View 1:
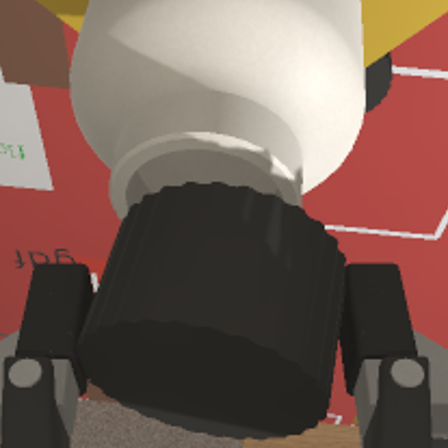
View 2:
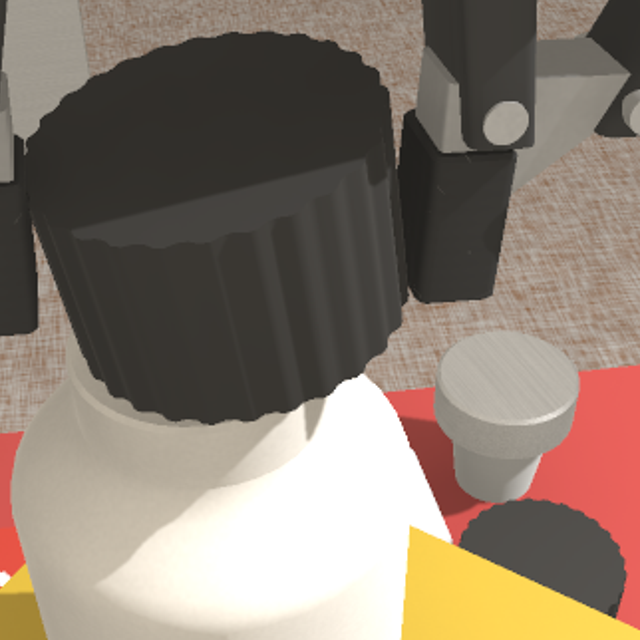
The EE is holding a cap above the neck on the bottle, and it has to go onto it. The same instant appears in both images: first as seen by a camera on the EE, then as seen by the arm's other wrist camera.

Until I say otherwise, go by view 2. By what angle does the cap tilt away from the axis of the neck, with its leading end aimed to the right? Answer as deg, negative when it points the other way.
7
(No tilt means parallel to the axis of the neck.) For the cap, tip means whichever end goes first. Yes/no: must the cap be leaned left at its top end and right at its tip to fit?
no
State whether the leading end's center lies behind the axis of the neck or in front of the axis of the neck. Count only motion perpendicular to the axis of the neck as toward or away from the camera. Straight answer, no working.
in front
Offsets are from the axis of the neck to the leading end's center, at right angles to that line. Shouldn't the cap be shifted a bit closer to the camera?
No
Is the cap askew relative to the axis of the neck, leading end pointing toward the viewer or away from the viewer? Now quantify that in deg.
away, 1°
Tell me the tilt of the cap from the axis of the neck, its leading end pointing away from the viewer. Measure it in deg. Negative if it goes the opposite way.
1
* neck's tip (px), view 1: [204, 206]
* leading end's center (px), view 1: [231, 260]
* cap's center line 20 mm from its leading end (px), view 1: [205, 363]
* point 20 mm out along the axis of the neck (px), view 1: [192, 304]
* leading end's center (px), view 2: [240, 302]
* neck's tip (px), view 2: [196, 336]
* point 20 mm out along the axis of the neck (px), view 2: [182, 204]
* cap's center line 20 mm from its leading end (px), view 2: [207, 162]
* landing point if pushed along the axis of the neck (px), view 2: [243, 352]
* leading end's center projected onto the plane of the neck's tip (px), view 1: [234, 224]
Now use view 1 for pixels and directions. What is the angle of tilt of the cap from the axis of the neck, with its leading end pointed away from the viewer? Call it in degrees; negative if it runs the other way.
-1
